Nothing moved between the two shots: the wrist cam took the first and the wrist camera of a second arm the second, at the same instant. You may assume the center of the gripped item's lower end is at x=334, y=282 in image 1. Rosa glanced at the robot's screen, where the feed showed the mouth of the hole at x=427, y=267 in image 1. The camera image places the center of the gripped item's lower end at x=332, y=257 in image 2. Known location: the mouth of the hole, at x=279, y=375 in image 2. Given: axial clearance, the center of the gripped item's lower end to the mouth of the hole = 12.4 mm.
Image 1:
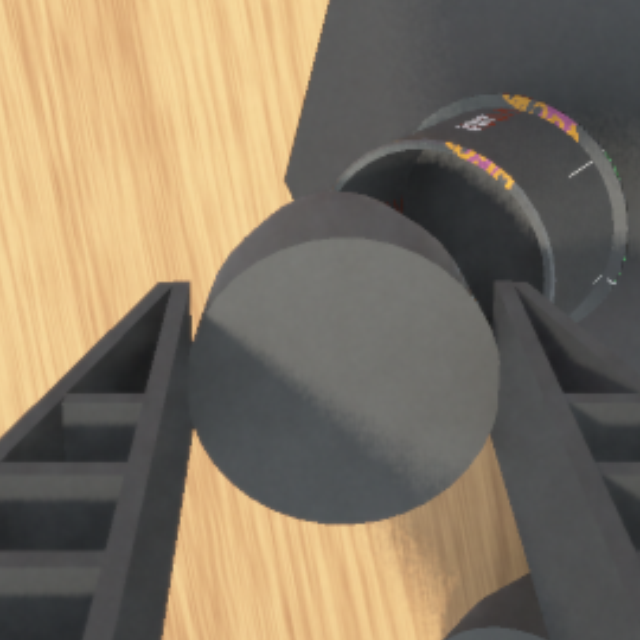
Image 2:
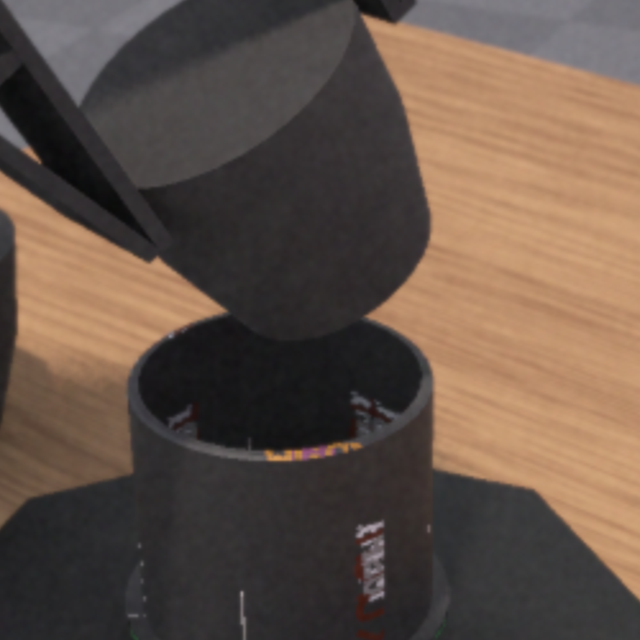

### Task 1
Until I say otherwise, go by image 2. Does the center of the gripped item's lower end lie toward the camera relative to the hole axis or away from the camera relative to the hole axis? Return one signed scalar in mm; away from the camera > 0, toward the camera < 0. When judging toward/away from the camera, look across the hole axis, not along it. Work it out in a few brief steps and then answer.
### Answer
Image 2: leading end at x=332, y=257, hole at x=279, y=375
Image 1: leading end at x=334, y=282, hole at x=427, y=267
Let g be the gap along the axis, d the offset away from image 2's camera, and s the offset to the right in image 2
s ≈ 6.2 mm
In image 2 it looks 12.9 mm out along the axis: 0.87 g + 0.5 d - 0.01 s = 12.9
In image 1 it looks 10.9 mm out along the axis: 0.46 g + 0.86 d + 0.22 s = 10.9
Solving: g = 12.3 mm, d = 4.5 mm
=> +4.5
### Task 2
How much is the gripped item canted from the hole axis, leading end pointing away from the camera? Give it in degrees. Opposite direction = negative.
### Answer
+14
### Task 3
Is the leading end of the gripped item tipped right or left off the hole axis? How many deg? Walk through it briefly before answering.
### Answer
Leading end at x=332, y=257
20 mm back along its center line: x=248, y=130
If it were straight, that would be at x=328, y=90
The difference has a component of 81.7 px left
At about 9.42 px/mm, that's 81.7 / 9.42 = 8.7 mm
Its tail end leans asin(8.7 / 20) = 26° that way, so its leading end points right
=> right, 26 degrees
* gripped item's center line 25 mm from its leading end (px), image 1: x=342, y=371
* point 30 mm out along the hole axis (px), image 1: x=324, y=335
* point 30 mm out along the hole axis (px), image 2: x=271, y=128
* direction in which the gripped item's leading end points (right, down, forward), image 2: [0.46, 0.67, 0.59]
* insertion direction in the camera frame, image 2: [0.03, 0.89, 0.46]
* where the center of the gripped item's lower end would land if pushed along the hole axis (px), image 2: x=334, y=355
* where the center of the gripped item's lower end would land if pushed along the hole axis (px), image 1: x=376, y=257
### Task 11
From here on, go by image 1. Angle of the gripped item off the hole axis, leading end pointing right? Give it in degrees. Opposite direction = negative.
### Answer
-28
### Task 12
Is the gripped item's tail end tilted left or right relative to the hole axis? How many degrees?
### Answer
right, 28 degrees
